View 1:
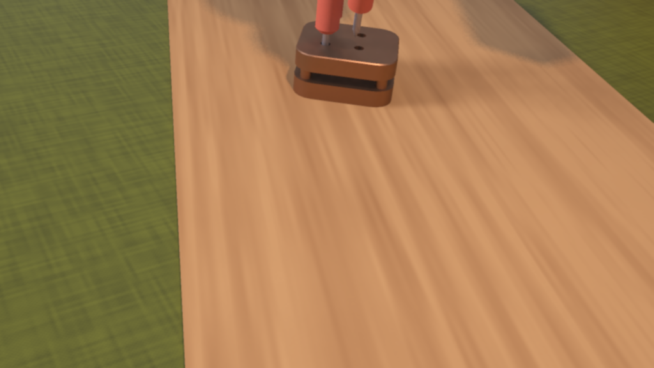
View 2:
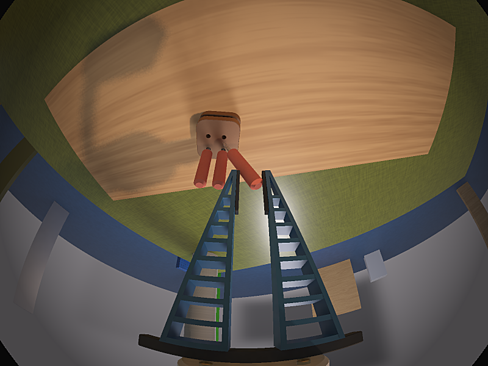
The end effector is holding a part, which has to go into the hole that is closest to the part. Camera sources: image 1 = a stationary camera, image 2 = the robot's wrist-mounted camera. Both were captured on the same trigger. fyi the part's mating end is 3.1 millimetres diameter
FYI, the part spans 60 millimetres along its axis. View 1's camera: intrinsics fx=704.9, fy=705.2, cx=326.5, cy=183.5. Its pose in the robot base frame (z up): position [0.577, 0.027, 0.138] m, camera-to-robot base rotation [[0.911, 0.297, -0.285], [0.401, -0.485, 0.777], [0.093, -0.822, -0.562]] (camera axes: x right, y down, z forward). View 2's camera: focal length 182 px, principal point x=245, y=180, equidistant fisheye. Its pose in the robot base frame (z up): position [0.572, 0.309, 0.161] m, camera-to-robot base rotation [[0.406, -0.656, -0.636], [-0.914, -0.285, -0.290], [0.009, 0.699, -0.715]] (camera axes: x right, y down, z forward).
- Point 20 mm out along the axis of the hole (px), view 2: x=221, y=149
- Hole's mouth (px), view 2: x=223, y=137
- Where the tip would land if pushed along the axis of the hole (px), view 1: x=353, y=47
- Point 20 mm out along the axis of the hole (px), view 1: x=364, y=2
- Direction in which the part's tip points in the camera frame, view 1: [-0.07, 0.47, 0.88]
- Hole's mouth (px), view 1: x=359, y=48
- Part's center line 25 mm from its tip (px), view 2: x=235, y=157
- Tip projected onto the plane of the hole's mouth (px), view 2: x=223, y=139
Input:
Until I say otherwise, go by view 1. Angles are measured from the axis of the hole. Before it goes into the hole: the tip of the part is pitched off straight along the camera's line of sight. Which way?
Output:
Away from the lens
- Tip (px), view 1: x=355, y=36
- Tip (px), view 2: x=223, y=142
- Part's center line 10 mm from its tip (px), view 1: x=357, y=20
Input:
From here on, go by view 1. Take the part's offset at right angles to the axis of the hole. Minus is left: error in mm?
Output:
-2 mm
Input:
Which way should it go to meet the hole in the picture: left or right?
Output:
Right
